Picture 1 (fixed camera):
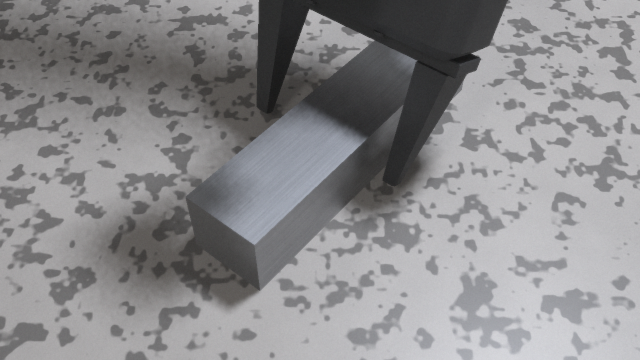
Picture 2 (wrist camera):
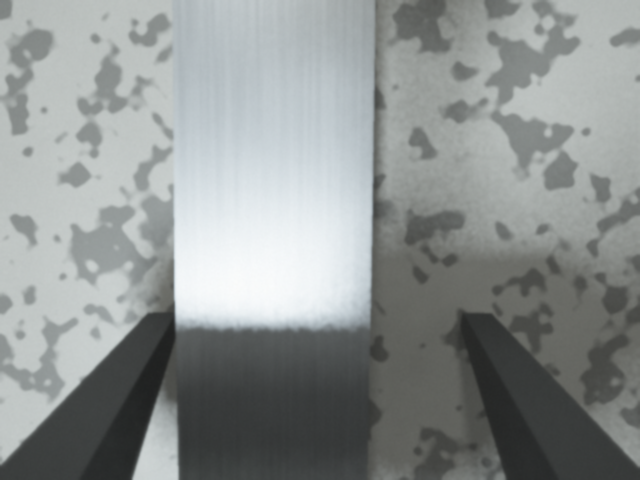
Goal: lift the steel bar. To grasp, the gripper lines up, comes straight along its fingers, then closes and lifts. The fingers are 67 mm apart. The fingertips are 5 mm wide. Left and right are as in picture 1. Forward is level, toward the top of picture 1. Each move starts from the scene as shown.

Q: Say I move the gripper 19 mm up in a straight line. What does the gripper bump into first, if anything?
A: Nothing

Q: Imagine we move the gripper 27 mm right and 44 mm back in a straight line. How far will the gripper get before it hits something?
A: About 27 mm

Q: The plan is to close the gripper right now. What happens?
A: It's held firmly, and lifts cleanly.

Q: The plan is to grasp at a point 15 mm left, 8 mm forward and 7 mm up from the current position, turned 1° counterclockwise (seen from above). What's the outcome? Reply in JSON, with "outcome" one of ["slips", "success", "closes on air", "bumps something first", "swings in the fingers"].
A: {"outcome": "bumps something first"}

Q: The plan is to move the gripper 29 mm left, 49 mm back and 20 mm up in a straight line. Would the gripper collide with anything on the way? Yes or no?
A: No

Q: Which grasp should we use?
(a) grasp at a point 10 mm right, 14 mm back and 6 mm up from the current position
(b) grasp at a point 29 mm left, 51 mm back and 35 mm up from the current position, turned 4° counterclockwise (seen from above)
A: (a)

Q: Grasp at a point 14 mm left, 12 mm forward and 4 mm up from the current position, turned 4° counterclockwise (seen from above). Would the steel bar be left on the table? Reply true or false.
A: true

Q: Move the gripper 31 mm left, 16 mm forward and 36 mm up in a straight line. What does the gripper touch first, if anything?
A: The steel bar

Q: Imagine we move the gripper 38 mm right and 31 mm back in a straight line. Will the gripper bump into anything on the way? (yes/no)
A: yes

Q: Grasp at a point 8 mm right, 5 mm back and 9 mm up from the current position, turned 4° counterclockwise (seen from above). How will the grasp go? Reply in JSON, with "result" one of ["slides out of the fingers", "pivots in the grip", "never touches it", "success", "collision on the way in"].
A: {"result": "success"}

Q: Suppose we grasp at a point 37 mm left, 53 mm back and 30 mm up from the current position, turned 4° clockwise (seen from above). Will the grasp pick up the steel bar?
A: No

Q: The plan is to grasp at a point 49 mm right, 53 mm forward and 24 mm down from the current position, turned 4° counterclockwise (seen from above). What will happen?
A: A finger hits the table on the way in.

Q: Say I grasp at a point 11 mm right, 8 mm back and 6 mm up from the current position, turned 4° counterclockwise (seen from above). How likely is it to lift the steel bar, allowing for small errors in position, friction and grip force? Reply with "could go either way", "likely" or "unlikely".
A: likely
